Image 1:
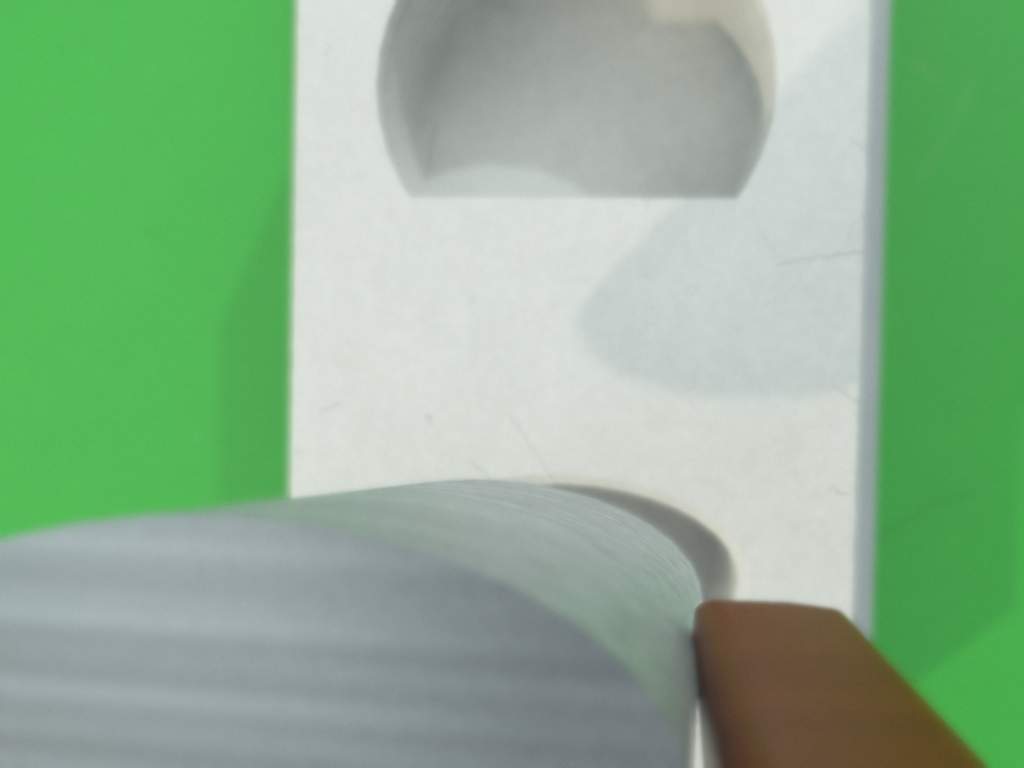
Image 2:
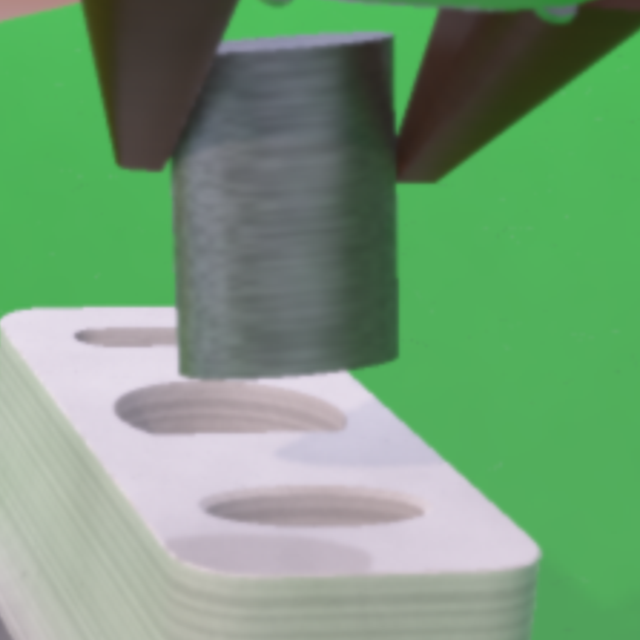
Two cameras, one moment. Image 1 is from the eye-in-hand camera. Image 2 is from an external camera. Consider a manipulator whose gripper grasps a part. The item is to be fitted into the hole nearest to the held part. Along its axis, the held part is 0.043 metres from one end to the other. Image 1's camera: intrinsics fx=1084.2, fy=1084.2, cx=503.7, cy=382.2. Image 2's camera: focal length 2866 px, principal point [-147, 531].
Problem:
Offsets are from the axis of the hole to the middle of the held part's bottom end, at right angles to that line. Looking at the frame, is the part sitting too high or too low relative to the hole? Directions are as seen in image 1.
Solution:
Too high
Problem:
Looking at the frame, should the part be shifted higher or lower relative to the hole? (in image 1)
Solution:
Lower
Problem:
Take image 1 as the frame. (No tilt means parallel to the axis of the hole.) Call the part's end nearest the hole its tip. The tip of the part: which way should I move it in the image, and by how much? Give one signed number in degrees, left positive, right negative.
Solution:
5°
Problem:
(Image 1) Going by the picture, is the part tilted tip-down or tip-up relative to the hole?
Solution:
tip-down
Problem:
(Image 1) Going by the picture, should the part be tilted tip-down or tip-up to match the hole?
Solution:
tip-up
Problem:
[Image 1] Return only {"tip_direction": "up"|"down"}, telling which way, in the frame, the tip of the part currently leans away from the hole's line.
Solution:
{"tip_direction": "down"}
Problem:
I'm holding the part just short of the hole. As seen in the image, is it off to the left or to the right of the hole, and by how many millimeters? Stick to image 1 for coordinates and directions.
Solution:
To the left, 4 mm
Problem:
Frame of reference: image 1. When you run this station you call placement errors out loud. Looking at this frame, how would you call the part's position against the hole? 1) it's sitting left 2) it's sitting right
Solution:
1
